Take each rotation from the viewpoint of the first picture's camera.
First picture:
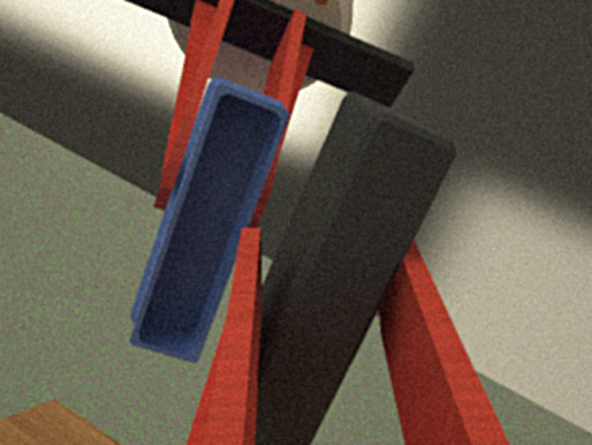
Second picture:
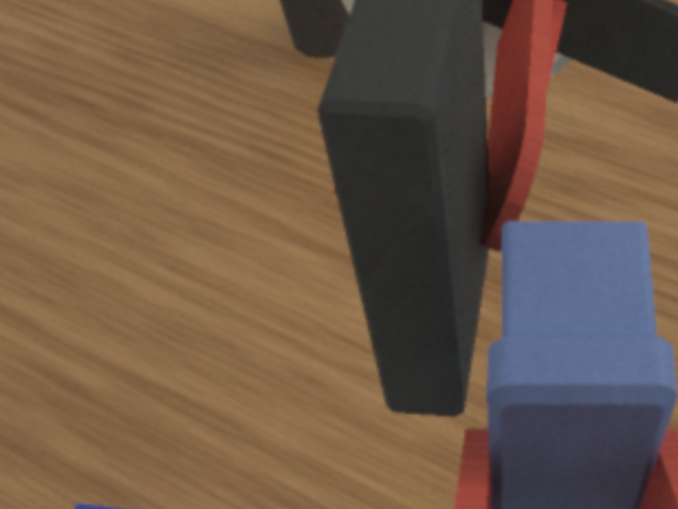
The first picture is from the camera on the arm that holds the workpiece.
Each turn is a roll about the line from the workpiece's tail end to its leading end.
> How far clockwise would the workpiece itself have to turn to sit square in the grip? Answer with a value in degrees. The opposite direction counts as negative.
-22
